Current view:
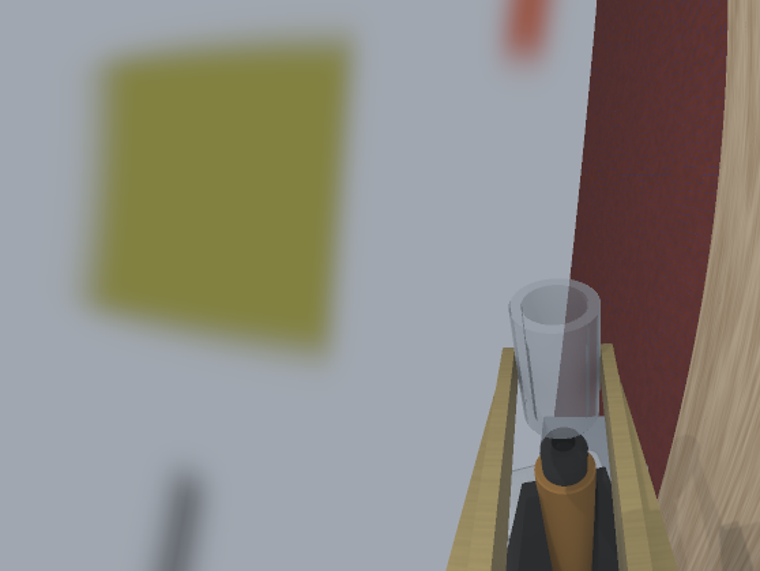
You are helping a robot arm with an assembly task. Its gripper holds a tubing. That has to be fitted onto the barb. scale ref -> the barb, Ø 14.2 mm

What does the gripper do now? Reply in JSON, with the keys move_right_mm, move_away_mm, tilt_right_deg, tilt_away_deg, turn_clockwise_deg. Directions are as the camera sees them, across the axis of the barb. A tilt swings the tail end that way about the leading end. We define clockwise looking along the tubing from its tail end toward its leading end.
{"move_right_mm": 0.0, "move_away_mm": 0.0, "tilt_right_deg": 0, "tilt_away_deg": 0, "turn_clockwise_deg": 0}

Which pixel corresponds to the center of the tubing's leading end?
[561, 409]

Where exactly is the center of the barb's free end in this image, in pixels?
[563, 441]

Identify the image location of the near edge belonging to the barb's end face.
[564, 457]

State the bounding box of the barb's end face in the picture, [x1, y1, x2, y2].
[544, 427, 582, 457]

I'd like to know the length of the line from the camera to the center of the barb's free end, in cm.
13.2 cm

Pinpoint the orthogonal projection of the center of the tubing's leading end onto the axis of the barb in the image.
[561, 409]

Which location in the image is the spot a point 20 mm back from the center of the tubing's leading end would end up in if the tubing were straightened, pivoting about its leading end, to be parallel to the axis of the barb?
[557, 355]

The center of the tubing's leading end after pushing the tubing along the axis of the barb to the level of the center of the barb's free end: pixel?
[563, 441]
